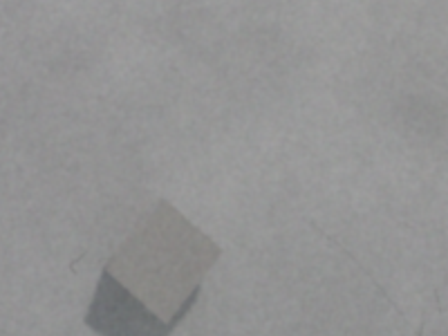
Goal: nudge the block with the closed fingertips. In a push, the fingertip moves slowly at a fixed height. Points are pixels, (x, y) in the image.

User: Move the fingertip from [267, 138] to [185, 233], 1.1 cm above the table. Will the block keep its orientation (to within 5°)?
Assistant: Yes.
